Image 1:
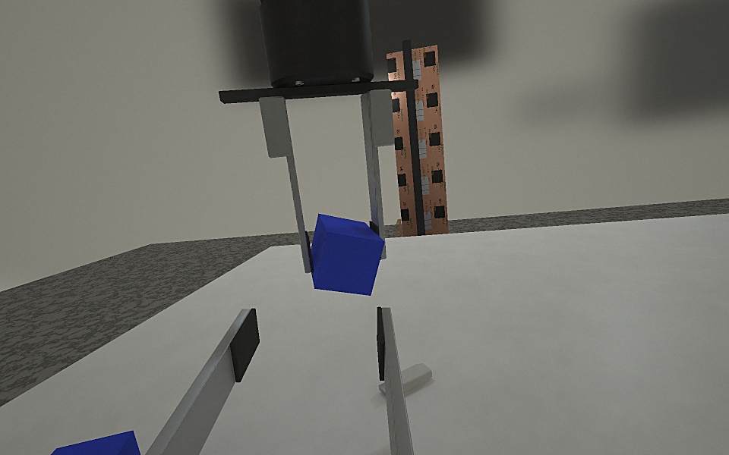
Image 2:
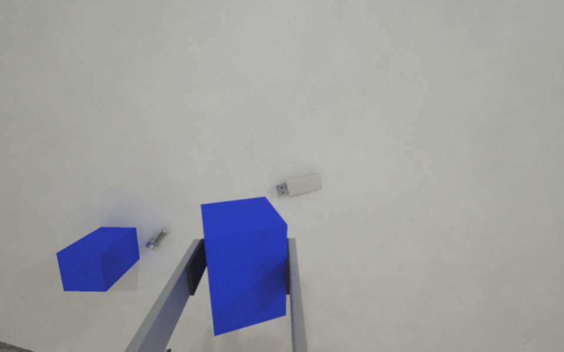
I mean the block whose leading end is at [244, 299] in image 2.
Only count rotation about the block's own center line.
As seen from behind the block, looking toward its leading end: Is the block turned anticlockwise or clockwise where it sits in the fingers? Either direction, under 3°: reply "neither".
anticlockwise
